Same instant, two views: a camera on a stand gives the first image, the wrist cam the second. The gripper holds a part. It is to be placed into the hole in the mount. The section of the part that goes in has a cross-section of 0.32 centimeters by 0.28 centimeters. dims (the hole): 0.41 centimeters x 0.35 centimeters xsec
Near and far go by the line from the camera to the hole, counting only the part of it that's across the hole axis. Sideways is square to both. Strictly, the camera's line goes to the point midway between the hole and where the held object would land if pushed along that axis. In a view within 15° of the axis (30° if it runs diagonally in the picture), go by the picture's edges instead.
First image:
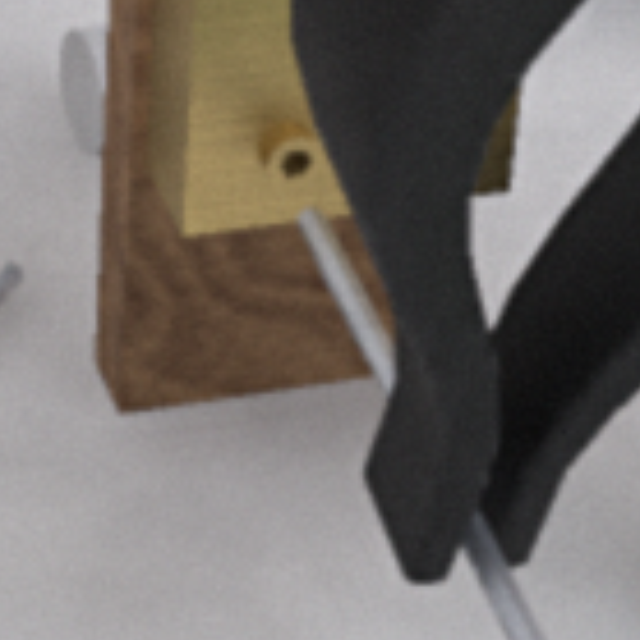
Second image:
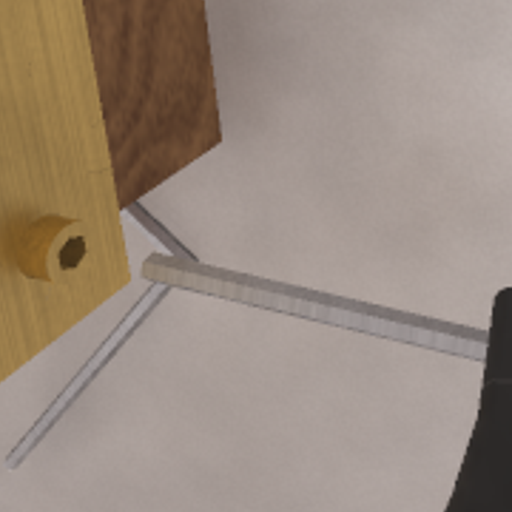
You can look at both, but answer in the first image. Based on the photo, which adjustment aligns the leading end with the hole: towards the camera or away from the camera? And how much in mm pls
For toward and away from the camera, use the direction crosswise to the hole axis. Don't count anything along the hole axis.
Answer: 1.2 mm towards
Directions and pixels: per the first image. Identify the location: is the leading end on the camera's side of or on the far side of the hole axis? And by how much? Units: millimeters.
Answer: 1.2 mm to the far side
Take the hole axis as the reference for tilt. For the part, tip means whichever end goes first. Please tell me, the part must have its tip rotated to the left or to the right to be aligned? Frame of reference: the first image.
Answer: To the left.
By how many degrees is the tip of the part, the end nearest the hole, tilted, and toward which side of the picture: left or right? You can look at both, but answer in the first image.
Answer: 3° to the right
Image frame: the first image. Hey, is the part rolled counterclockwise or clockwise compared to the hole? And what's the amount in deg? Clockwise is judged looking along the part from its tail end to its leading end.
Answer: Hard to tell from this view: somewhere between 41° clockwise and 9° clockwise. I'd look again from closer, or from another side.
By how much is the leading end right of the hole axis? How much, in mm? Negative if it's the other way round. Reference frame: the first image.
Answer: -1.9
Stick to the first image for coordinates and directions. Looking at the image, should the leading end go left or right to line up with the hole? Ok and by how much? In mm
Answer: 1.9 mm right
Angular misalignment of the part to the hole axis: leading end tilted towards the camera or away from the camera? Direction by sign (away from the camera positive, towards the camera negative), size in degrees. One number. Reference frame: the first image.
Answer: -1
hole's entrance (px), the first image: (296, 163)
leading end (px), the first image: (309, 217)
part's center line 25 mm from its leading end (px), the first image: (378, 351)
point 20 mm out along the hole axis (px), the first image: (355, 259)
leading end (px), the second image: (148, 265)
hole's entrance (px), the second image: (72, 253)
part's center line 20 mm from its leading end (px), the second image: (312, 305)
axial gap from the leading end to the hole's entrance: 8.2 mm
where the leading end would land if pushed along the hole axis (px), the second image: (88, 251)
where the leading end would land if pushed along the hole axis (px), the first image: (286, 179)
